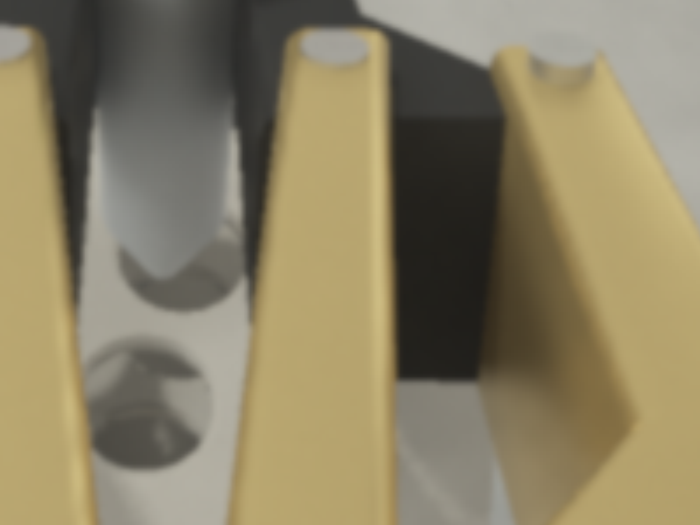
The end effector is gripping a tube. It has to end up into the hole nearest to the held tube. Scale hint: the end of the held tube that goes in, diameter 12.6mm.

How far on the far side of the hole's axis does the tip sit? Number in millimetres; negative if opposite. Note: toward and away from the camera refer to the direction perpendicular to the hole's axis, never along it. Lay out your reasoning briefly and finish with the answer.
Tip at (163,265), hole at (144,402)
Gap along the axis ≈ 28.0 mm
Pushed straight in, it lands at (162,397)
Its miss has a component of 4.9 px away from the camera
Scale that way ≈ 8.03 px/mm
Offset = 4.9 / 8.03 = 0.6 mm
=> +0.6
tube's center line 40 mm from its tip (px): (165,13)
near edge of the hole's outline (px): (144,468)
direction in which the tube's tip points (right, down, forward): [0.01, 0.71, 0.71]
